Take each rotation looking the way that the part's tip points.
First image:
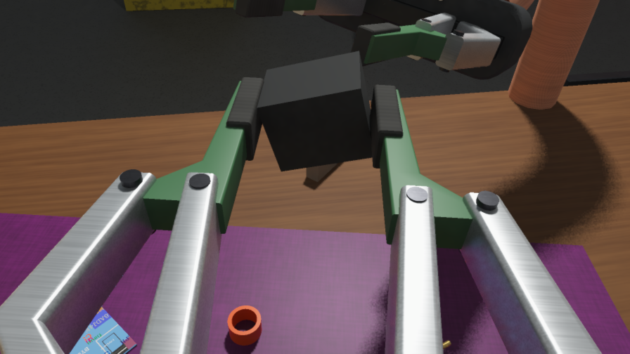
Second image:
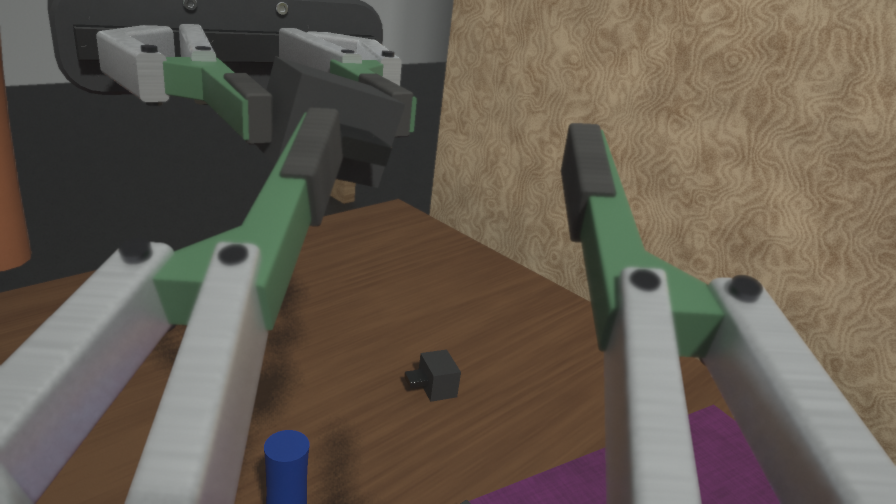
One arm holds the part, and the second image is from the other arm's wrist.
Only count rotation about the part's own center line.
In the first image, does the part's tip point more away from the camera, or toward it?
away
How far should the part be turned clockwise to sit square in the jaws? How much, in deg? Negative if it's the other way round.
16
